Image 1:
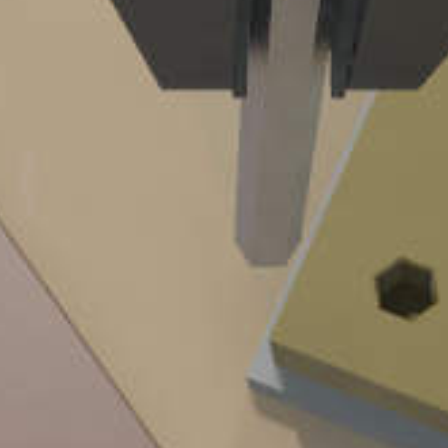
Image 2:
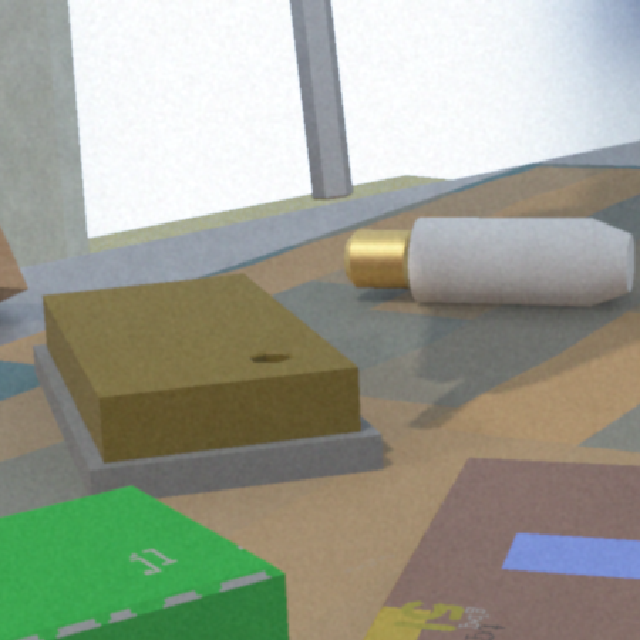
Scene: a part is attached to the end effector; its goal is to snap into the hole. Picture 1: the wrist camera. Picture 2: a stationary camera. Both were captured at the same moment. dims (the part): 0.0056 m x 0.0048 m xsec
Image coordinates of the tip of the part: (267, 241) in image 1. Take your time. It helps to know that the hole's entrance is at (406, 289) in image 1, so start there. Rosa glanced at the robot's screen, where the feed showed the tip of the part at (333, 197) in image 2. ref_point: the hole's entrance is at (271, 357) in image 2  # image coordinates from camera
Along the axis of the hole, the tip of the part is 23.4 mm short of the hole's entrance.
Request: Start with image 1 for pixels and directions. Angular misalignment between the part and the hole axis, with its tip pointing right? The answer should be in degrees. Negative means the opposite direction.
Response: -6
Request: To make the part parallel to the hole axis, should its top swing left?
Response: yes
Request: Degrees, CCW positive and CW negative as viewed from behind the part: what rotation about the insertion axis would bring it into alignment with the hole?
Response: -24°
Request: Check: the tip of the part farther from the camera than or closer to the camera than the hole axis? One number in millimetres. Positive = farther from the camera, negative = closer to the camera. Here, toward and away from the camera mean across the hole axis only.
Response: -2.0
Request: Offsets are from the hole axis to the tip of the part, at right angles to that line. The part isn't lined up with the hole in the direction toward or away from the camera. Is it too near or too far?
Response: Too near
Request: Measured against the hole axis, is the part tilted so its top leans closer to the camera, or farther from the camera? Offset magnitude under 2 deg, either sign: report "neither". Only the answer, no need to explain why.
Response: neither
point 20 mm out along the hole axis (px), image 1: (407, 219)
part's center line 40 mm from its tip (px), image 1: (288, 32)
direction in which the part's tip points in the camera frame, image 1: [0.00, 0.40, 0.92]
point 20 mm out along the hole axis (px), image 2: (263, 216)
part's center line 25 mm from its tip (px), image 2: (310, 6)
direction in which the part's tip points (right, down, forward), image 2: [0.13, 0.98, 0.17]
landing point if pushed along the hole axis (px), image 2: (340, 368)
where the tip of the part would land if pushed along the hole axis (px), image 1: (283, 319)
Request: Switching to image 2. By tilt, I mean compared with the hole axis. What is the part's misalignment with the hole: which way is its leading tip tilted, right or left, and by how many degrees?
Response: Right, 4 degrees
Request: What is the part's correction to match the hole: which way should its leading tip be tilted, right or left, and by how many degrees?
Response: Left, 4 degrees
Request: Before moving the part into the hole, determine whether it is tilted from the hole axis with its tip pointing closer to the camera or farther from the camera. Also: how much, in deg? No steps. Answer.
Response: closer, 4 deg
